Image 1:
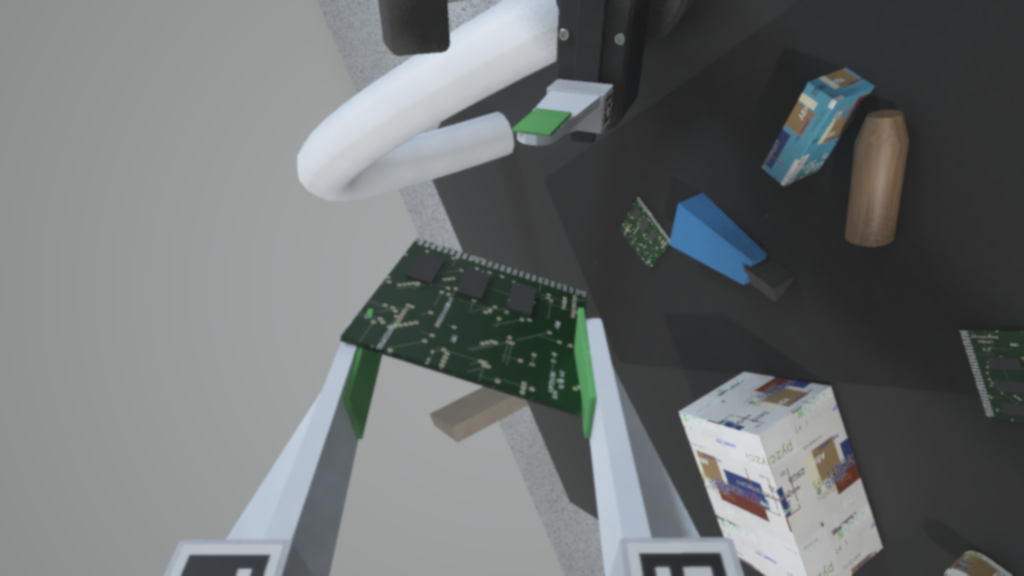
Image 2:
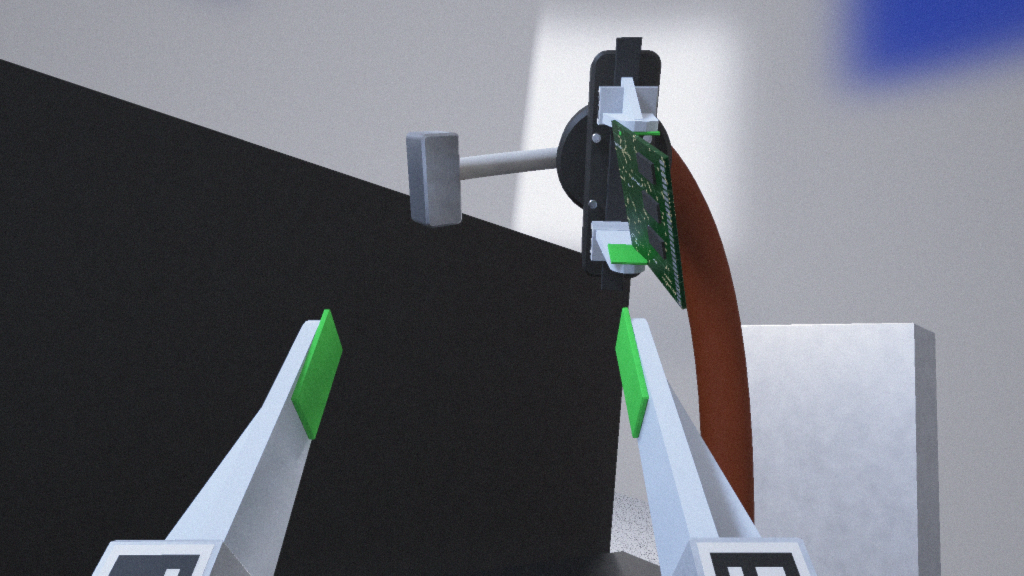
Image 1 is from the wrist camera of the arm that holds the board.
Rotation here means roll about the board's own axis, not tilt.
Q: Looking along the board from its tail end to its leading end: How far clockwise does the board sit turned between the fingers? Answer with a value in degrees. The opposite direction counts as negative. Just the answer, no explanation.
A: 16

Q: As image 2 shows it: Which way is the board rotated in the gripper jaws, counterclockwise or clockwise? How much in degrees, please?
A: 16 degrees counterclockwise

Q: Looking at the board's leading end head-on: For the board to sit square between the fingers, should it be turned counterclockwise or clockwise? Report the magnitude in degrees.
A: 16 degrees clockwise

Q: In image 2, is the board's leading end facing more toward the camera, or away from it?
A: toward
